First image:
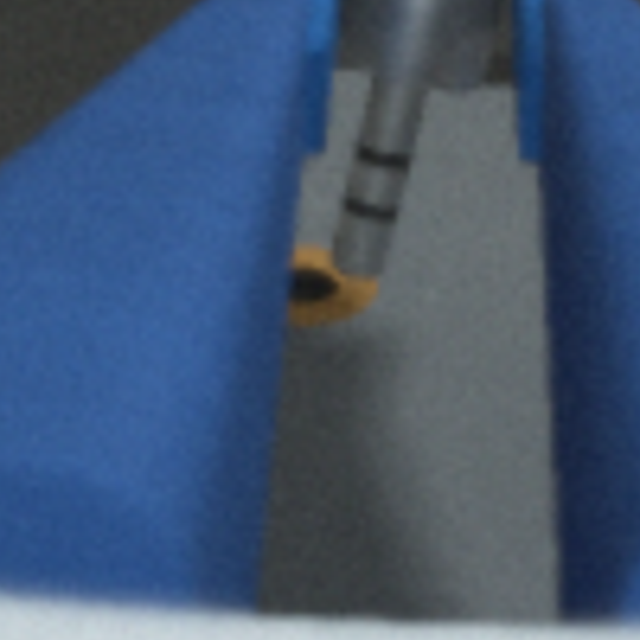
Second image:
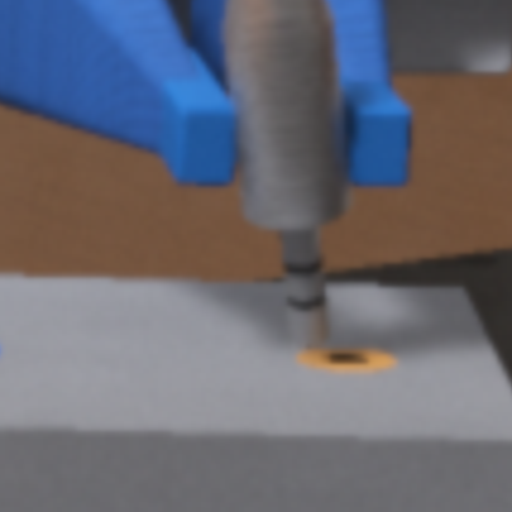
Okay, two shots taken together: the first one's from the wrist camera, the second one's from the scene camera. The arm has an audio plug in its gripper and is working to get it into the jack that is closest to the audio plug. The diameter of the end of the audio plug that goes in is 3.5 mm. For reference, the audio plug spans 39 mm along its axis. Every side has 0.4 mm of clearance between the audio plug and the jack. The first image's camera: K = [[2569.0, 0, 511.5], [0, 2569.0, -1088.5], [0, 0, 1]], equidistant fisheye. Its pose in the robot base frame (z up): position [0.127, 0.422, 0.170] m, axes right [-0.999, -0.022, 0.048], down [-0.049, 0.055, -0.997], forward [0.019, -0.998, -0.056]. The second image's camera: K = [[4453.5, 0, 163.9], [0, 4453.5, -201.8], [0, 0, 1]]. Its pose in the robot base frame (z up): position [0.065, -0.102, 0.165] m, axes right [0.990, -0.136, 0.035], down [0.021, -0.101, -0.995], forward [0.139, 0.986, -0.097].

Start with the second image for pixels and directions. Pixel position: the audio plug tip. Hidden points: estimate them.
(311, 341)

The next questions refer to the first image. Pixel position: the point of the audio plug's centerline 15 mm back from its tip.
(408, 51)

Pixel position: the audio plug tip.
(354, 272)

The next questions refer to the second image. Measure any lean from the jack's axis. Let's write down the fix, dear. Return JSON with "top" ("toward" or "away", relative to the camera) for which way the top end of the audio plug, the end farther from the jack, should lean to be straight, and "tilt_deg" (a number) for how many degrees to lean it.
{"top": "away", "tilt_deg": 17.7}

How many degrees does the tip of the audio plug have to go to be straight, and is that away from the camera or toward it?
17.7°, toward the camera

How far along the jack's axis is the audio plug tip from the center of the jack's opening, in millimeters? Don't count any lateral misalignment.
1.6 mm

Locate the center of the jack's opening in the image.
(345, 359)

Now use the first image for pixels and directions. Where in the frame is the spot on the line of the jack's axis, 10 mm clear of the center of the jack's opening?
(306, 153)

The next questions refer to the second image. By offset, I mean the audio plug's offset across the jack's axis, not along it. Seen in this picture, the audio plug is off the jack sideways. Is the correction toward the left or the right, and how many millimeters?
Toward the right, 3.2 mm

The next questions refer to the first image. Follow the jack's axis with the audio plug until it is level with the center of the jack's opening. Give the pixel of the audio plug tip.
(353, 293)

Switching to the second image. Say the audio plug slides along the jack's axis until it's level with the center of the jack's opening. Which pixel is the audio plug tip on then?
(310, 358)

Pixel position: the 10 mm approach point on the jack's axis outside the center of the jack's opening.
(350, 250)

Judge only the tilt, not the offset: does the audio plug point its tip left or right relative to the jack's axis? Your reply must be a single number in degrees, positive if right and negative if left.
7.0

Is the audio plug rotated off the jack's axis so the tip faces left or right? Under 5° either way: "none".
right

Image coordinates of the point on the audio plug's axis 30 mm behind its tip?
(280, 41)

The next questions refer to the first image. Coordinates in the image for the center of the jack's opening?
(303, 285)

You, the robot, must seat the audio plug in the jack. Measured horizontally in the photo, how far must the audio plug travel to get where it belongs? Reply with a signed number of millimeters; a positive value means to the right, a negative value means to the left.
-3.1 mm

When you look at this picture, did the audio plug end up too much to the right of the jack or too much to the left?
right

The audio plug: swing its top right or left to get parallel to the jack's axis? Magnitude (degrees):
left, 11.2°

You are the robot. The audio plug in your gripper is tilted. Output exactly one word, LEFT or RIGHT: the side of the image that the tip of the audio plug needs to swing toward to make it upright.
RIGHT

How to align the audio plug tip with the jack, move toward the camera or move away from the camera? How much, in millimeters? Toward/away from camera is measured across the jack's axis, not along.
away, 0.7 mm
